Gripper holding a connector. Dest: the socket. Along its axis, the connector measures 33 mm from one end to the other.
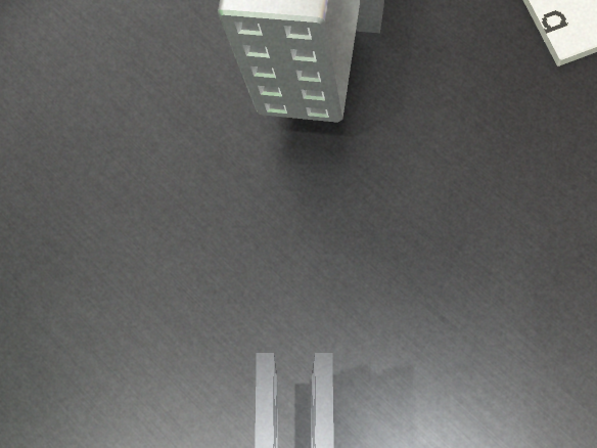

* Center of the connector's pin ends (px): (294, 369)
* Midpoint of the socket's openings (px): (285, 74)
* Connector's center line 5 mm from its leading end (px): (294, 422)
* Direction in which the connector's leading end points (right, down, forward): [0.00, -0.93, 0.36]
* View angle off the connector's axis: 83°
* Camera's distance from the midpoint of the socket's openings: 10.5 cm
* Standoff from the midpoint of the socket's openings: 31.5 mm
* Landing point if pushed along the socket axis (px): (338, 77)
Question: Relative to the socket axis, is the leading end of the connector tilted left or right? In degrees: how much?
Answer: Left, 9°
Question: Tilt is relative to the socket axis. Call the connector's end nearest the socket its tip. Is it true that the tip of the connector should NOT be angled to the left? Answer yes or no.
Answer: yes
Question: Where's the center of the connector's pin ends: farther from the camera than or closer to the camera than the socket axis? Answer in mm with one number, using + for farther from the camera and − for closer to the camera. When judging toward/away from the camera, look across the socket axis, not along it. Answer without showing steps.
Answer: -1.4
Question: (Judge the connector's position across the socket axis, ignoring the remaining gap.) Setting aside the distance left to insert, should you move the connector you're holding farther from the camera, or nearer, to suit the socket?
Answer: Farther
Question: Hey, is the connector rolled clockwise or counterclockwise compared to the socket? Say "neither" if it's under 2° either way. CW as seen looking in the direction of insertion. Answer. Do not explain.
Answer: Clockwise
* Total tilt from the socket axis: 9°
